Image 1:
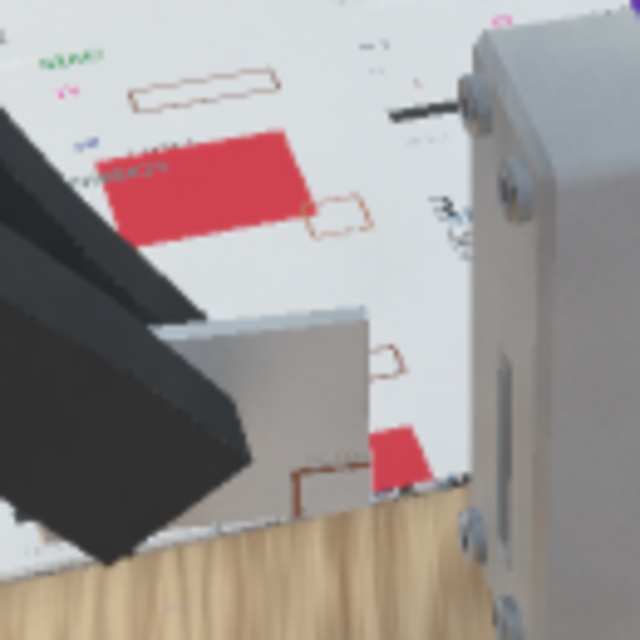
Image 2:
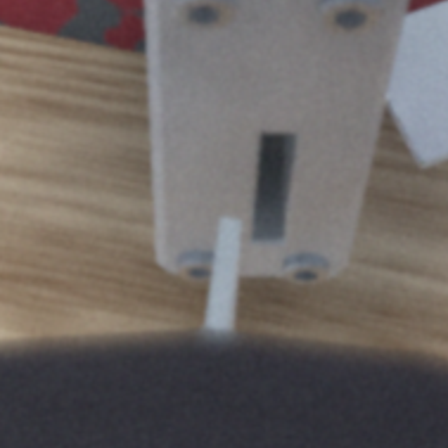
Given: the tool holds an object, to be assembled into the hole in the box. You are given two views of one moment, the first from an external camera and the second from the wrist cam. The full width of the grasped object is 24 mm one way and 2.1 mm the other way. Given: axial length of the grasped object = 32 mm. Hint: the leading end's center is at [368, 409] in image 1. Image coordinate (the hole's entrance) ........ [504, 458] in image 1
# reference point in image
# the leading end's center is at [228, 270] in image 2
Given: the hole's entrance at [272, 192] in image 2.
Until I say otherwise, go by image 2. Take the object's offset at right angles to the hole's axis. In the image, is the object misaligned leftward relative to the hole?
Yes

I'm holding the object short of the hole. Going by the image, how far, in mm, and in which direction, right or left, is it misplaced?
5 mm, left

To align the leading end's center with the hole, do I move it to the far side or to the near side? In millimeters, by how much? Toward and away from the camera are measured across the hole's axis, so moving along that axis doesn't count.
far side, 5 mm

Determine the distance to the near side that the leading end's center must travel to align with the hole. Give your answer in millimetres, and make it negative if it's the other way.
-5
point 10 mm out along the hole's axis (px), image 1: [403, 477]
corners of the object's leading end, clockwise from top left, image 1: [365, 305], [368, 320], [371, 507], [368, 492]
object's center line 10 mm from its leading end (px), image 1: [263, 420]
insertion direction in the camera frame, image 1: [0.95, -0.16, 0.27]
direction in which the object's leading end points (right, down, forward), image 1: [0.98, -0.09, 0.19]
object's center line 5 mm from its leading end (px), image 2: [222, 312]
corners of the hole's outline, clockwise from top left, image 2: [260, 133], [297, 134], [283, 244], [250, 243]
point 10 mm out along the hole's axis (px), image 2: [271, 273]
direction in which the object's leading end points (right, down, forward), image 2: [0.13, -0.93, 0.33]
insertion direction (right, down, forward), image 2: [0.02, -0.94, 0.33]
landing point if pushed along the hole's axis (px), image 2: [230, 169]
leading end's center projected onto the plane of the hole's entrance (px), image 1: [490, 386]

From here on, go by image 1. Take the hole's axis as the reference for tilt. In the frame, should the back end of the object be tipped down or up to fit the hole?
down

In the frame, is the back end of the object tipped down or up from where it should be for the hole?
up

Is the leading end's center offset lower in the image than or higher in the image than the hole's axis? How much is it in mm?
higher, 7 mm

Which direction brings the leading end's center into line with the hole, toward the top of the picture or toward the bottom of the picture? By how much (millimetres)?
down, 7 mm
